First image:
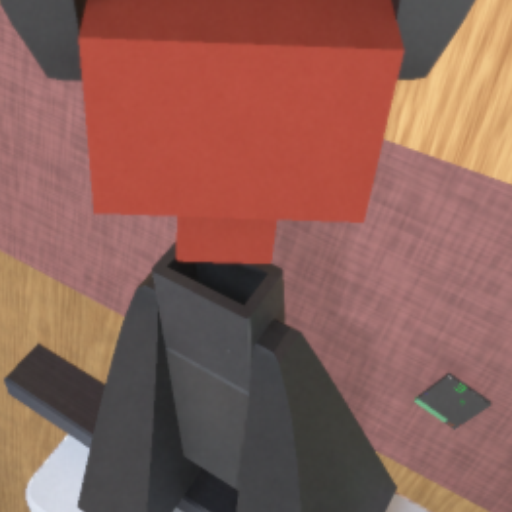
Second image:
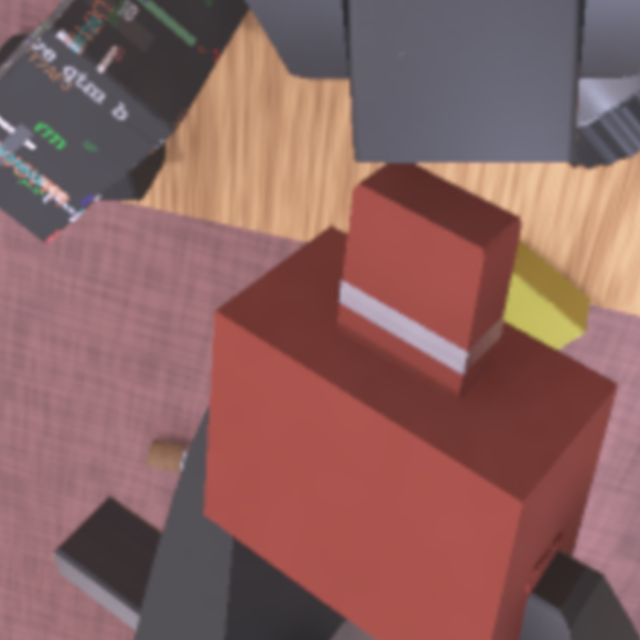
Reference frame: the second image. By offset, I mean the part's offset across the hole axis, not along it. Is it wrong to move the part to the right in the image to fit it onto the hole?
No
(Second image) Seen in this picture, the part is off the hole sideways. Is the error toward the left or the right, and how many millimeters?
Toward the left, 2.0 mm
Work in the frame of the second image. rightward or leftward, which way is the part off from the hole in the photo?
leftward
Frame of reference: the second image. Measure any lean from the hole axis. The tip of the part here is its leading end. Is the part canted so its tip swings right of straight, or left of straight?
Right
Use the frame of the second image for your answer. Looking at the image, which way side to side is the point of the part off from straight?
Right
